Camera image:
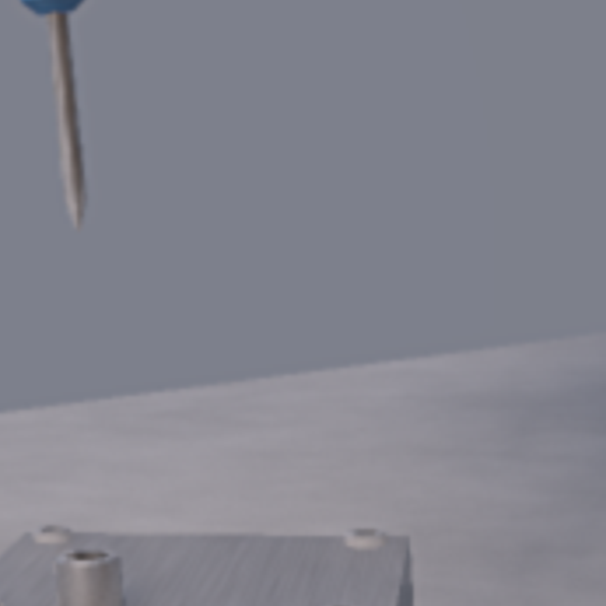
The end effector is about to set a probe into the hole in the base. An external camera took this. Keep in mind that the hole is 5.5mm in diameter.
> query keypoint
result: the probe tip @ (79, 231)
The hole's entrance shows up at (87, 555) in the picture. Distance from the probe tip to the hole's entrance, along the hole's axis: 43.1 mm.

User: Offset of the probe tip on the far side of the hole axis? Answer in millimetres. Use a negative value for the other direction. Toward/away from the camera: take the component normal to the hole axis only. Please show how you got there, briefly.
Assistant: Tip at (79, 231), hole at (87, 555)
Gap along the axis ≈ 43.1 mm
Pushed straight in, it lands at (101, 556)
Its miss has a component of 1.3 px towards the camera
Scale that way ≈ 1.62 px/mm
Offset = 1.3 / 1.62 = 0.8 mm
So: -0.8
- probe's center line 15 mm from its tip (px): (67, 117)
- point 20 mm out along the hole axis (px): (76, 405)
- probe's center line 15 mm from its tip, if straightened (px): (70, 116)
